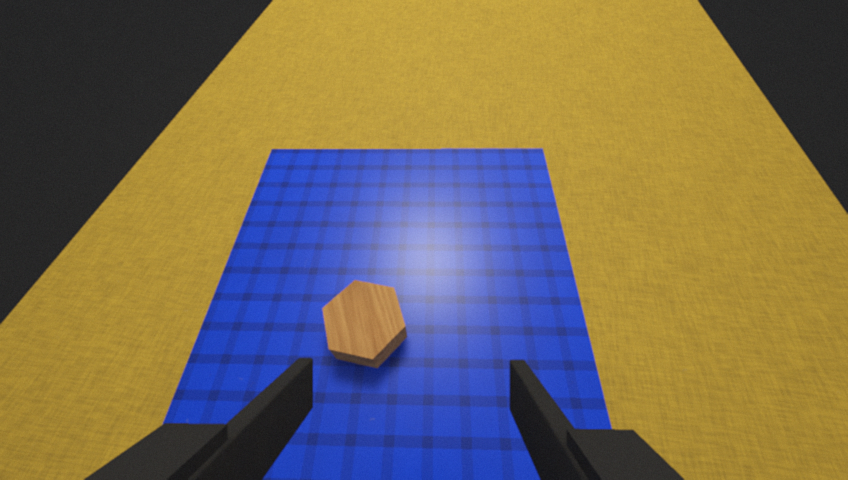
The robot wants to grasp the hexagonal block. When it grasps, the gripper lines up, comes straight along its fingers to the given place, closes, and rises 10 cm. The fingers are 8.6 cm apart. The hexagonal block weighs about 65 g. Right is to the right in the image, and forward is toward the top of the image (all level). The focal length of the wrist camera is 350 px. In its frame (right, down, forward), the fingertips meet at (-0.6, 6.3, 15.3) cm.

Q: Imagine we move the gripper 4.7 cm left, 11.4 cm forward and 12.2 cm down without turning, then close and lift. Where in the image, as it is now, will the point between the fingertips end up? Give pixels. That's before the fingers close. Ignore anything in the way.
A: (368, 281)

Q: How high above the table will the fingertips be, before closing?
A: 3.4 cm

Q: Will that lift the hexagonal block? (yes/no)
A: no
